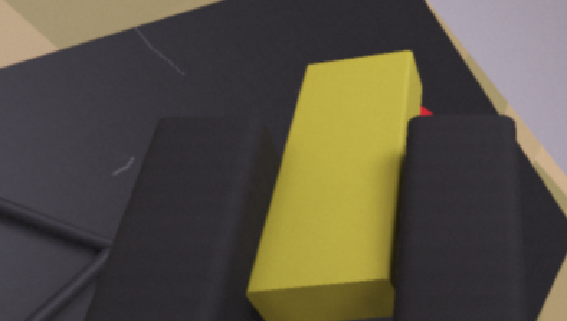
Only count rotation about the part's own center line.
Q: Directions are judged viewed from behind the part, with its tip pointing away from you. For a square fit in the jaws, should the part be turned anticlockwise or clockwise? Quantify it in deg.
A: Clockwise, 9°
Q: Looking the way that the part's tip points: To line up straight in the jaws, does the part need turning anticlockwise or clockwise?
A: Clockwise
